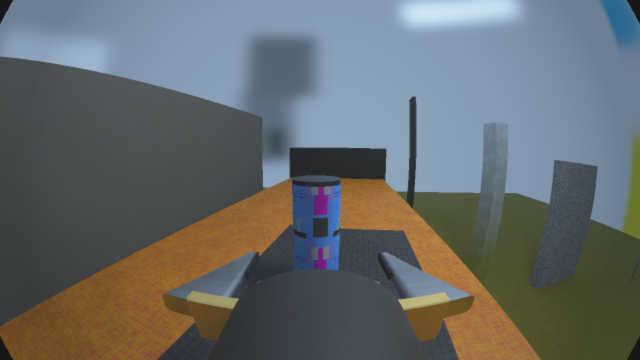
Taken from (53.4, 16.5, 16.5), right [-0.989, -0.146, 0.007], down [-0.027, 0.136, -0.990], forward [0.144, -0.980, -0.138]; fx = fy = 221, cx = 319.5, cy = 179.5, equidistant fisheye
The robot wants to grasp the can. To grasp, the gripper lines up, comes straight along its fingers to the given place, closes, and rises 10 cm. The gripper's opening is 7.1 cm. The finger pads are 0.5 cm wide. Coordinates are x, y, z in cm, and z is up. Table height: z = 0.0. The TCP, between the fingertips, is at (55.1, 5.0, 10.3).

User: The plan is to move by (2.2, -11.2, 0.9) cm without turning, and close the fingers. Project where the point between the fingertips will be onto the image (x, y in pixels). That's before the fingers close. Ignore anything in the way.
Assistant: (314, 199)

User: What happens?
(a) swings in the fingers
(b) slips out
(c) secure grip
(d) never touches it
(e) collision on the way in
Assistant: c
